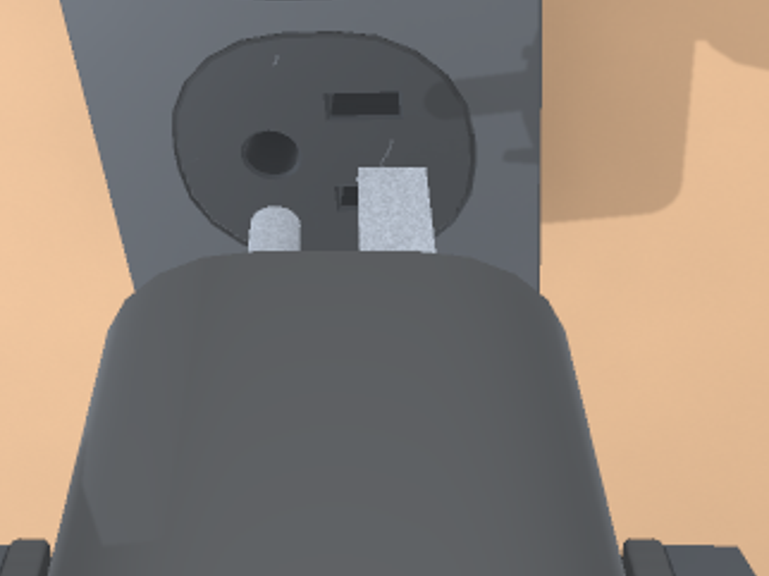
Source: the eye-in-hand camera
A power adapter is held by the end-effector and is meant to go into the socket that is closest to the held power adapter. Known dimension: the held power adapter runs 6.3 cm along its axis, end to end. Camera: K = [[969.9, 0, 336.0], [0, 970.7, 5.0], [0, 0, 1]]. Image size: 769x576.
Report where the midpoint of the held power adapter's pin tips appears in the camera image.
(336, 220)
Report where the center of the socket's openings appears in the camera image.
(322, 154)
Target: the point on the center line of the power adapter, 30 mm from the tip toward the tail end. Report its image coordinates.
(336, 526)
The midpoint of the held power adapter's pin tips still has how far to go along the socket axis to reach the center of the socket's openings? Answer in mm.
15 mm
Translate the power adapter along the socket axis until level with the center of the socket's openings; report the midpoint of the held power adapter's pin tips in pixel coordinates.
(349, 130)
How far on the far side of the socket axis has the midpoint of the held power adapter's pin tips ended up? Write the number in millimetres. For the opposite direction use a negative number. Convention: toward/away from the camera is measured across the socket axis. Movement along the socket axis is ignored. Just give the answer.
-4
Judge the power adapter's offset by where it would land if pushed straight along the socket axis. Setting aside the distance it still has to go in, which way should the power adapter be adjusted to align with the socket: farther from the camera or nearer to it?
Farther
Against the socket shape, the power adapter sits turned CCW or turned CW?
CW
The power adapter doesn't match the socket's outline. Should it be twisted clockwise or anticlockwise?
anticlockwise
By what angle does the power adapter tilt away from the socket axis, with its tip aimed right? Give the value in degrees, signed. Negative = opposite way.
-5.7
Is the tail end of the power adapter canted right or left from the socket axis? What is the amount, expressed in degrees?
right, 5.7°
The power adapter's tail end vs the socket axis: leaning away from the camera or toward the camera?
away
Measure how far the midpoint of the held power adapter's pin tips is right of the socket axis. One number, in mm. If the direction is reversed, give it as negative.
2
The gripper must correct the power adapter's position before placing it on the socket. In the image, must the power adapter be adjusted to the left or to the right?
To the left
